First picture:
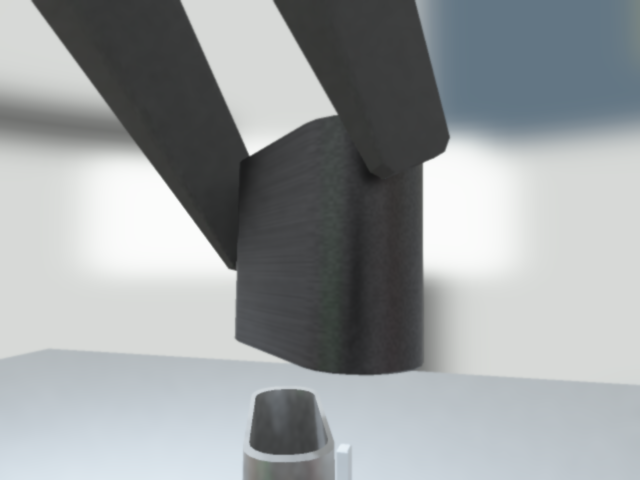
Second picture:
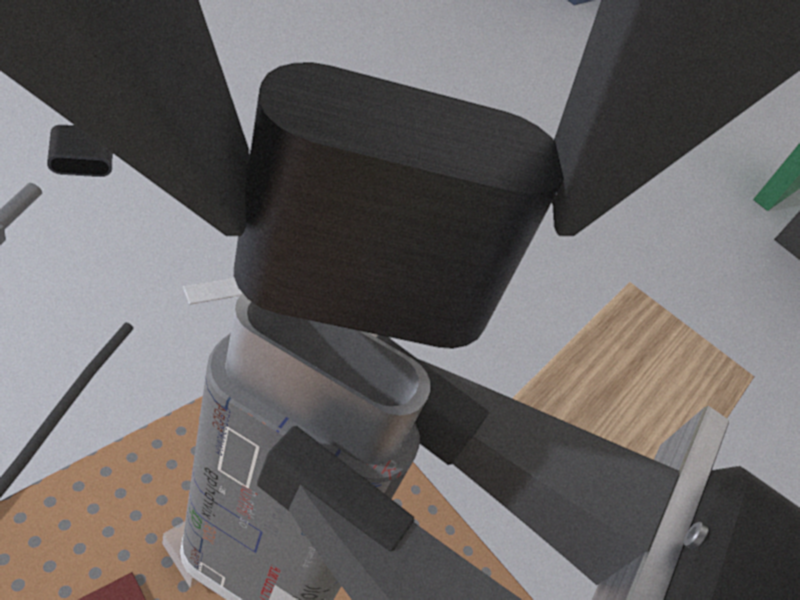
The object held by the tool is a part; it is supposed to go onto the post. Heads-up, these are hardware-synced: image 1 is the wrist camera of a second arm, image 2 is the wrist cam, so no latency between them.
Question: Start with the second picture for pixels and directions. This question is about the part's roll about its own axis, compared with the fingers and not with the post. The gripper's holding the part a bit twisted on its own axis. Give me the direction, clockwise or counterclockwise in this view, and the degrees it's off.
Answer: Clockwise, 3.3°
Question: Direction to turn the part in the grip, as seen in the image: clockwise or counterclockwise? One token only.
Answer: counterclockwise
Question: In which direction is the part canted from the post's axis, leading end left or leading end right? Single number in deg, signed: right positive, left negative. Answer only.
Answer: 0.9
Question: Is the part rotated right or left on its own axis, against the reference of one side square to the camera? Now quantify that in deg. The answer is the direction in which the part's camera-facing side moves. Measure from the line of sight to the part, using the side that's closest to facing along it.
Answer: 8.1° right
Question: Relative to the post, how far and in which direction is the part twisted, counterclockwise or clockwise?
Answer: It's twisted 23.5° counterclockwise.
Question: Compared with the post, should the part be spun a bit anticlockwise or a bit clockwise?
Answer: clockwise
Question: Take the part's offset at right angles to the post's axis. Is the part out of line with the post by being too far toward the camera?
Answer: No
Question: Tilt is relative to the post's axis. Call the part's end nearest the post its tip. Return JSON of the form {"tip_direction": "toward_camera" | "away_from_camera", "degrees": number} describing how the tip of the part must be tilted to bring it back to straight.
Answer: {"tip_direction": "away_from_camera", "degrees": 1.5}
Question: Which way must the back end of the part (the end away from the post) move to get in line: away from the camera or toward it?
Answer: Toward it
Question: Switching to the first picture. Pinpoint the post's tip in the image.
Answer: (286, 415)
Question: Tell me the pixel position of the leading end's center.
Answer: (316, 349)
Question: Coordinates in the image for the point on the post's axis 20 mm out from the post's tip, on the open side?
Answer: (286, 293)
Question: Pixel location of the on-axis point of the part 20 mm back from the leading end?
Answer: (317, 229)
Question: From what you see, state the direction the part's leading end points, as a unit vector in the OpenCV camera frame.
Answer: [-0.01, 1.00, -0.07]
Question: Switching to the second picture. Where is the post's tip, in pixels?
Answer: (332, 345)
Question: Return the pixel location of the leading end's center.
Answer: (363, 290)
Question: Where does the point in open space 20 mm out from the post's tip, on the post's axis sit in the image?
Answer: (359, 267)
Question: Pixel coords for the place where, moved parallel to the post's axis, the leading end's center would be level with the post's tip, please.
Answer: (349, 329)
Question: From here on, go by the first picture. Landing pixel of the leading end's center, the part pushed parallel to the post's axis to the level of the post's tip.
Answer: (316, 415)
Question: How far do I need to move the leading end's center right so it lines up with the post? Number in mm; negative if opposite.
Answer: -4.9
